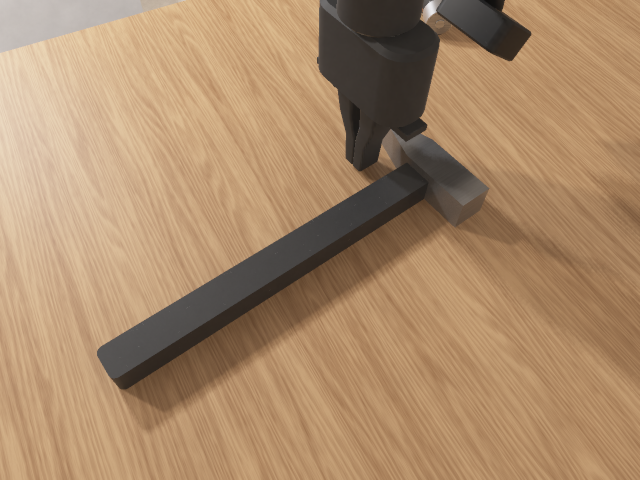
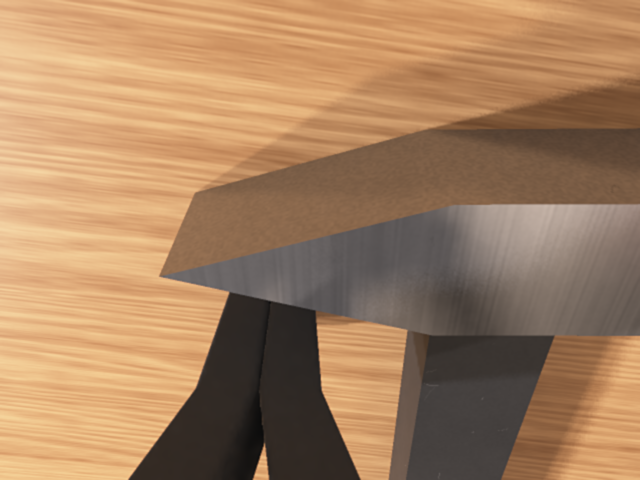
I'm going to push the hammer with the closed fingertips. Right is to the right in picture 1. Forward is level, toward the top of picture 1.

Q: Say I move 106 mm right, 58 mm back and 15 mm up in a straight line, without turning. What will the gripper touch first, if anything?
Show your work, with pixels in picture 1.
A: Path of the gripper's tip: (361, 159) to (516, 208)
Height above the table: 6 mm to 20 mm
After 19 mm, a finger hits the hammer at (405, 152).
Answer: The hammer
